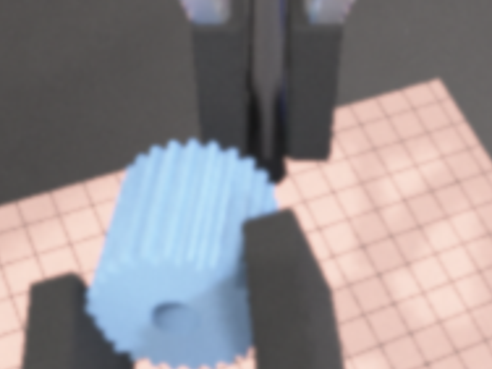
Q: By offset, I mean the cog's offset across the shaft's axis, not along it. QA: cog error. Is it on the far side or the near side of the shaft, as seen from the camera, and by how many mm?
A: Near side, 4.8 mm

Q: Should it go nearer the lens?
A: No

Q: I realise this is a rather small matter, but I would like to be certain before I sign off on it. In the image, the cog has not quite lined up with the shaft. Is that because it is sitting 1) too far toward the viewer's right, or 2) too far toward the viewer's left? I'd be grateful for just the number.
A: 2

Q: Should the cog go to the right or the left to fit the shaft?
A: It should go to the right.

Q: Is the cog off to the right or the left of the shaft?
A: It's off to the left.

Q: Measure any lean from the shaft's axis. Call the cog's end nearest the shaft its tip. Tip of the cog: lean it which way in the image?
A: Left
